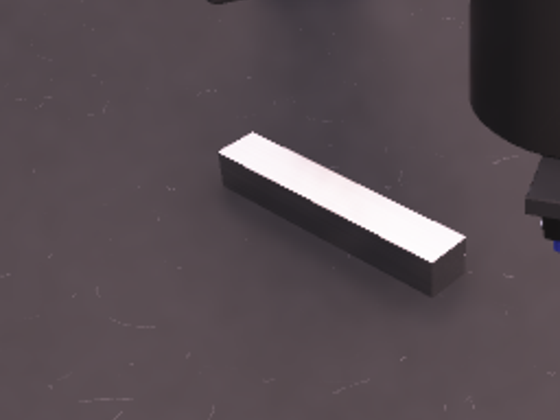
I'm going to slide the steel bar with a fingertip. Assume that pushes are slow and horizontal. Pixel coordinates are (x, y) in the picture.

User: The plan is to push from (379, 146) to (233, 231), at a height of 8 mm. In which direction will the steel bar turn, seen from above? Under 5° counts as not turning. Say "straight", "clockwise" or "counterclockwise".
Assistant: counterclockwise
